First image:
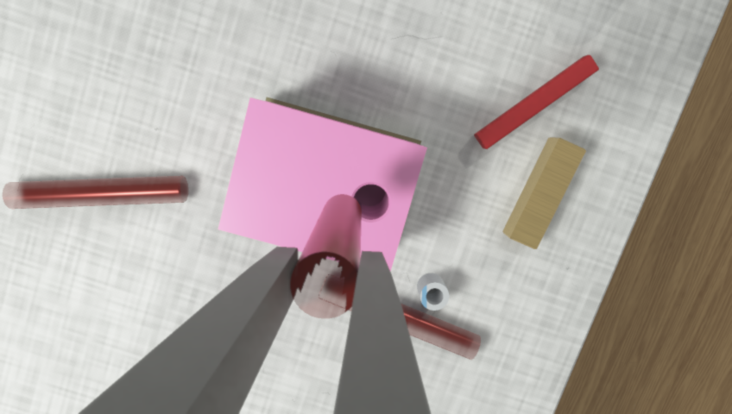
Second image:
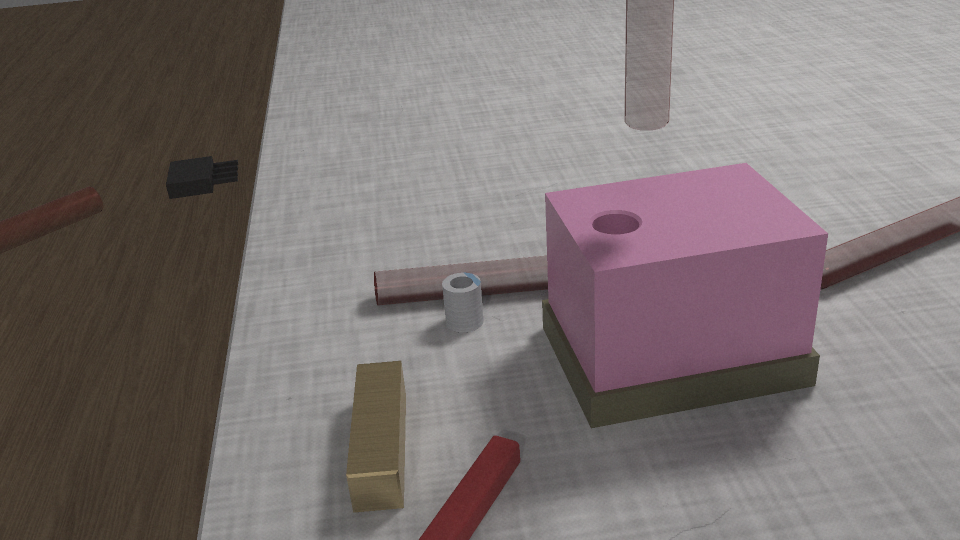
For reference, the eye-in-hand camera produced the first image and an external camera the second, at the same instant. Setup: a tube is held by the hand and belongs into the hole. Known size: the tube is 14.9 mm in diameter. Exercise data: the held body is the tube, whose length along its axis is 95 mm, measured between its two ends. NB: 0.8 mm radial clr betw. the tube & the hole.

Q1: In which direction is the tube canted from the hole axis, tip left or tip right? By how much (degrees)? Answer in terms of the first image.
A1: 0.0°

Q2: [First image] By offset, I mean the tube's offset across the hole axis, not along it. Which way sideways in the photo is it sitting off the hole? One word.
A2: left

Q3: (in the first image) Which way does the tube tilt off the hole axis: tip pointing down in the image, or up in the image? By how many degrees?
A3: 0.0°
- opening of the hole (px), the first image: (371,202)
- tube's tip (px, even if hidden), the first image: (342,212)
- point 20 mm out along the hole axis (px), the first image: (371,209)
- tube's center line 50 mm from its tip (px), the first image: (335,240)
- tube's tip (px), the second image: (646,123)
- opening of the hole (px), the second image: (615,221)
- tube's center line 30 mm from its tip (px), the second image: (649,34)
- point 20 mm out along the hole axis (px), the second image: (616,169)
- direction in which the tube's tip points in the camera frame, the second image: [0.07, 0.86, 0.51]
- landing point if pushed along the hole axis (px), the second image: (644,214)
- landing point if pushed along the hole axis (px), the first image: (345,200)

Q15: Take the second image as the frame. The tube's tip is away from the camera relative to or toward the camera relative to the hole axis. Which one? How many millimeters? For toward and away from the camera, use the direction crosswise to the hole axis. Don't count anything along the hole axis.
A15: away, 6.0 mm

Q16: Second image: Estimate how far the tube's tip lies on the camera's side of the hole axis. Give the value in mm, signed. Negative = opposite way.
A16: -6.0
